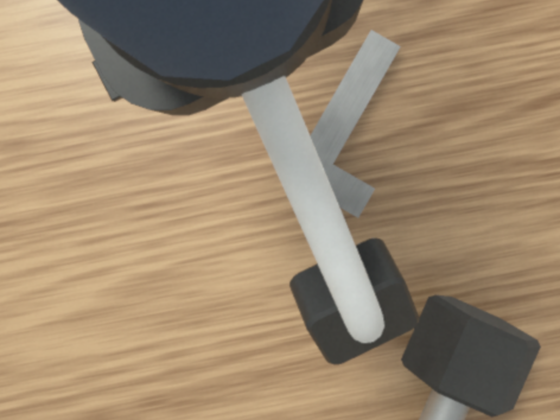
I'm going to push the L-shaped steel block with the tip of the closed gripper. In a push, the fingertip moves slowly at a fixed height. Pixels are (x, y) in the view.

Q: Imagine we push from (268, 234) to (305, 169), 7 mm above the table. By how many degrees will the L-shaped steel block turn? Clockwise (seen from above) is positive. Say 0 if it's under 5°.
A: 0
